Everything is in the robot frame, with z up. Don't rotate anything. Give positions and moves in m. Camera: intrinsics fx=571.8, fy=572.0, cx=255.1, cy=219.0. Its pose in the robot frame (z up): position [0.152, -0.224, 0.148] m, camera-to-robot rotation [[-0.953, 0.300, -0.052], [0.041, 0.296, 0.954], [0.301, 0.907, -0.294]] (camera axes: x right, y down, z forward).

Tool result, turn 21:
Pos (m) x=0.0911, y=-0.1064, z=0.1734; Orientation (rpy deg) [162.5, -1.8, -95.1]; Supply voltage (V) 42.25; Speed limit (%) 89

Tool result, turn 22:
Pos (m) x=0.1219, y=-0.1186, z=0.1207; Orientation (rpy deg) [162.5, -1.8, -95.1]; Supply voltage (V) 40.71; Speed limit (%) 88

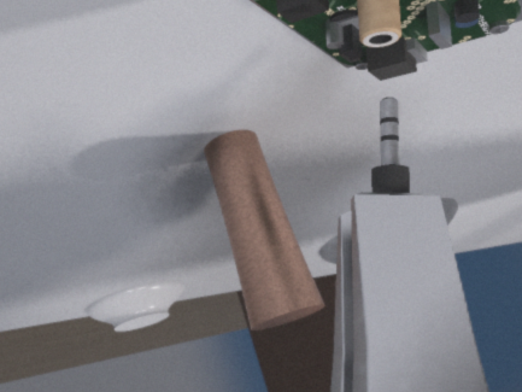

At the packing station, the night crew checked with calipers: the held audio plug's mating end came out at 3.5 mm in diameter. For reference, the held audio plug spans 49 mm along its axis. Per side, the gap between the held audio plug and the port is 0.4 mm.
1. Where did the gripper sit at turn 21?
x=0.0911, y=-0.1064, z=0.1734
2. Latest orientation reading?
[162.5, -1.8, -95.1]
